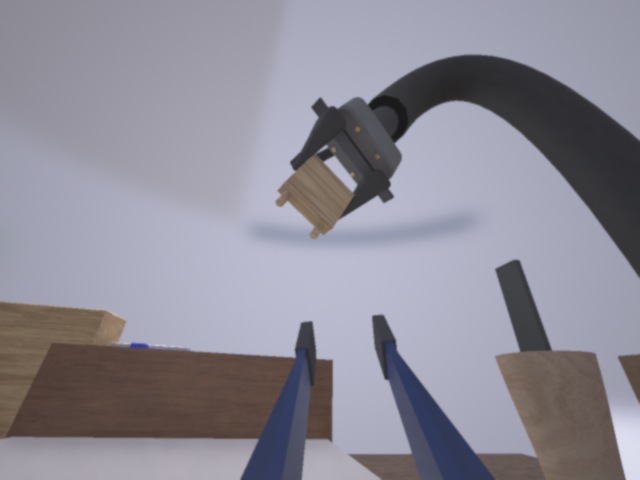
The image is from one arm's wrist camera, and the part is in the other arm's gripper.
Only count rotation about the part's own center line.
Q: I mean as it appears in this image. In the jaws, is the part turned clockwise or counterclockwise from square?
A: Counterclockwise
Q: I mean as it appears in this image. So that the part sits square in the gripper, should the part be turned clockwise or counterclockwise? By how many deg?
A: 5.4° clockwise
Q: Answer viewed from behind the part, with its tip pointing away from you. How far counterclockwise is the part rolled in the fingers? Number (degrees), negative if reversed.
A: -5.4
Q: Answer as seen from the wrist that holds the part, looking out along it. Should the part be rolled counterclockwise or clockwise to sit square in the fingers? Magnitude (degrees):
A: 5.4° counterclockwise
